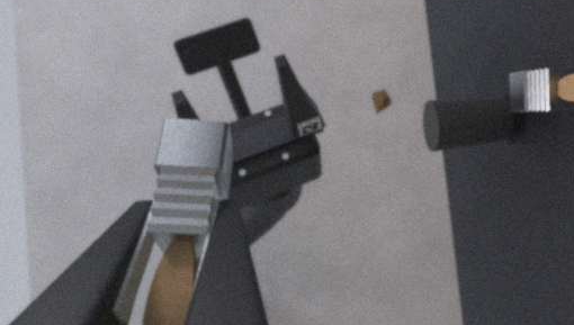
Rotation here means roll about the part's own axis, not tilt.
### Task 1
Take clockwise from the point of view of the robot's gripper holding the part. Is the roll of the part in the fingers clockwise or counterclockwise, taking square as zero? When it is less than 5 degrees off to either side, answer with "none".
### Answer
clockwise
